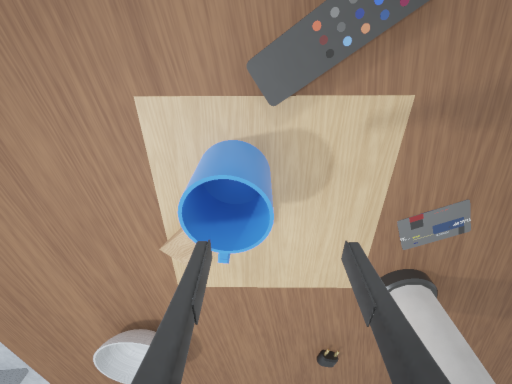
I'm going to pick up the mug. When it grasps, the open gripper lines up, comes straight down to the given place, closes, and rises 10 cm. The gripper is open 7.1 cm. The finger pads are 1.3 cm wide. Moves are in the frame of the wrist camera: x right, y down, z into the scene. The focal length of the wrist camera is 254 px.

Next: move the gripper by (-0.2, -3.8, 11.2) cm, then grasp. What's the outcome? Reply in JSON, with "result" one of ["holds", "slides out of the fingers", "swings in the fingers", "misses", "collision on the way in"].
{"result": "holds"}
